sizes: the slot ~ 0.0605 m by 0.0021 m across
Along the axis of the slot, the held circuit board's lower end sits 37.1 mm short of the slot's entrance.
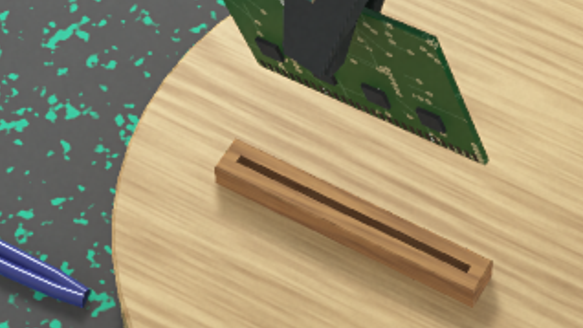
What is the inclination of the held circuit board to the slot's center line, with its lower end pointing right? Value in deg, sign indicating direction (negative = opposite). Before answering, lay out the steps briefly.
Lower end at [371, 111]
20 mm back along its center line: [347, 64]
If it were straight, that would be at [370, 58]
The difference has a component of 23.3 px left
At about 4.79 px/mm, that's 23.3 / 4.79 = 4.9 mm
Its back end leans asin(4.9 / 20) = 14° that way, so its lower end points right
=> +14
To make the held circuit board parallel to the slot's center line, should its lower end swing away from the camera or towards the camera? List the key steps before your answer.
Lower end at [371, 111]
20 mm back along its center line: [347, 64]
If it were straight, that would be at [370, 58]
The difference has a component of 3.5 px towards the camera
At about 3.95 px/mm, that's 3.5 / 3.95 = 0.9 mm
Its back end leans asin(0.9 / 20) = 3° that way, so its lower end points away from the camera
=> towards
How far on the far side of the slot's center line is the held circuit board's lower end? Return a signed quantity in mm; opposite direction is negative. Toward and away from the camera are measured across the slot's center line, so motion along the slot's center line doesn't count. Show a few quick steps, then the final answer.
Lower end at [371, 111], slot at [351, 213]
Gap along the axis ≈ 37.1 mm
Pushed straight in, it lands at [371, 202]
Its miss has a component of 10.4 px away from the camera
Scale that way ≈ 3.8 px/mm
Offset = 10.4 / 3.8 = 2.7 mm
=> +2.7
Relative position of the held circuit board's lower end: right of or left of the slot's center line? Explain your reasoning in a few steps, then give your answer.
Lower end at [371, 111], slot at [351, 213]
Gap along the axis ≈ 37.1 mm
Pushed straight in, it lands at [371, 202]
Its miss has a component of 20.3 px right
Scale that way ≈ 4.39 px/mm
Offset = 20.3 / 4.39 = 4.6 mm
=> right
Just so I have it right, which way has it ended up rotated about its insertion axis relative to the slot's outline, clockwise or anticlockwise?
Clockwise
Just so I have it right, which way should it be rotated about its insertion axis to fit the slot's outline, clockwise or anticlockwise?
Anticlockwise
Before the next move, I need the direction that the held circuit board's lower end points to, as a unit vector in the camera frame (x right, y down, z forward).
[0.21, 0.59, 0.78]
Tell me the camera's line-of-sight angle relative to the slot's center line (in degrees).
31°
